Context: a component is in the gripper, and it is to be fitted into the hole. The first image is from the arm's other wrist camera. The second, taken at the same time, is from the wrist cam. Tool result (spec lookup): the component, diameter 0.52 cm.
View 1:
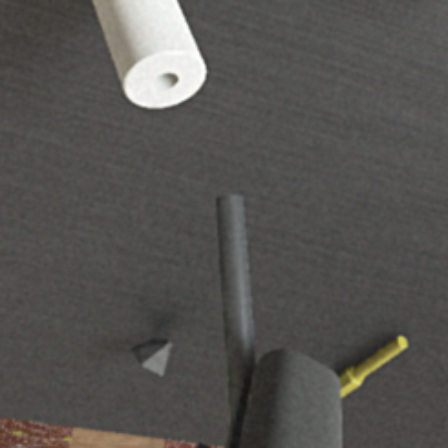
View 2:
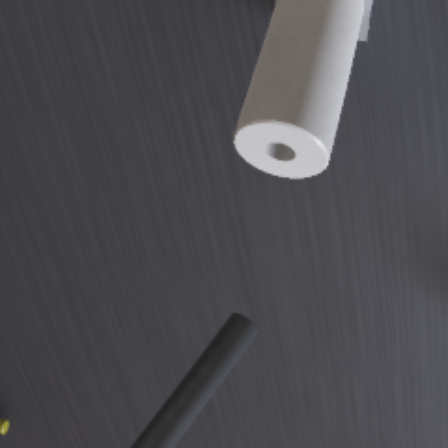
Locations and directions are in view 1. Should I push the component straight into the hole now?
Not yet. Tilt the component's tail end 16.7° right and 8.5° toward the camera, pivoting on its tip. Shift the component 3 mm left. Then slide it straight in.
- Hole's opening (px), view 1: (166, 81)
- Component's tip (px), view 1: (229, 198)
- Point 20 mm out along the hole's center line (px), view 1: (195, 155)
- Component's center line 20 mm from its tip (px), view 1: (236, 303)
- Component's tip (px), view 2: (244, 323)
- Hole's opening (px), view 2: (280, 151)
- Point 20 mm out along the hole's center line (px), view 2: (251, 250)
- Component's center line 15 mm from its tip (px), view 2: (191, 395)
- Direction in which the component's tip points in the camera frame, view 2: [0.58, -0.69, 0.43]
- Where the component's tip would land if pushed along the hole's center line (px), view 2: (290, 161)
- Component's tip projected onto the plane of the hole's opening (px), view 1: (179, 76)
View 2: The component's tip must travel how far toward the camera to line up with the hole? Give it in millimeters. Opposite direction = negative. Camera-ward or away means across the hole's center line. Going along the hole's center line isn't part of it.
2
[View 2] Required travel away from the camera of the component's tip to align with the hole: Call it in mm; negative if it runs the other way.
-2
